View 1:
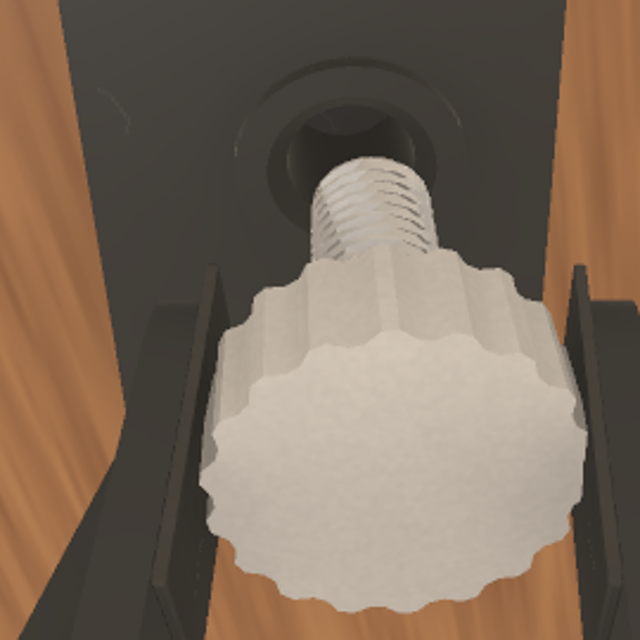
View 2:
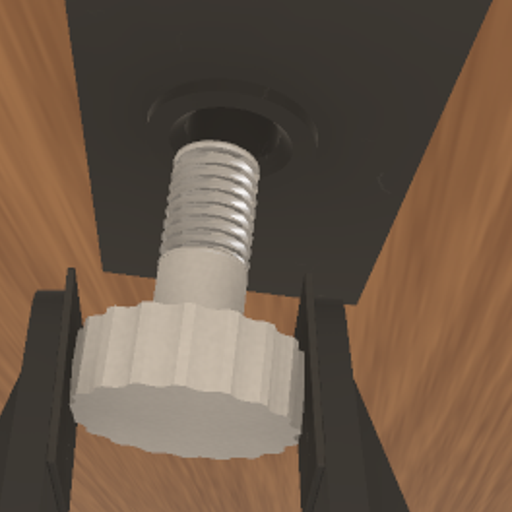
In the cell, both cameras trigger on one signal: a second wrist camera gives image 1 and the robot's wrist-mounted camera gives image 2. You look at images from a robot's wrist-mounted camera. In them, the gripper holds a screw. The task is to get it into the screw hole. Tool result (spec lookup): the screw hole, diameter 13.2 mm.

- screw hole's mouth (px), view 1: [352, 171]
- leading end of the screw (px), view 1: [370, 205]
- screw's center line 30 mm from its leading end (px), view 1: [392, 414]
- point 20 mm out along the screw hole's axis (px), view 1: [365, 291]
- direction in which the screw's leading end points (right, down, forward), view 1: [-0.10, -0.53, 0.84]
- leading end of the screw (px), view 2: [217, 163]
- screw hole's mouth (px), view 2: [230, 145]
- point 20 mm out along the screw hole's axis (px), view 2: [213, 274]
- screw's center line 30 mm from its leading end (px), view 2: [190, 369]
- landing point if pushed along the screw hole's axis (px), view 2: [220, 138]
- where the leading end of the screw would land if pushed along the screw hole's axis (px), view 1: [367, 183]
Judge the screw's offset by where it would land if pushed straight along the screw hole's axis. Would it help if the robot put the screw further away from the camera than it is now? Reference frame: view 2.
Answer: Yes
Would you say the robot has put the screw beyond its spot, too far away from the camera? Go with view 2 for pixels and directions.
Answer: No
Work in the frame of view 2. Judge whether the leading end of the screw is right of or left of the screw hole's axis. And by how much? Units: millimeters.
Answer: left, 1.5 mm
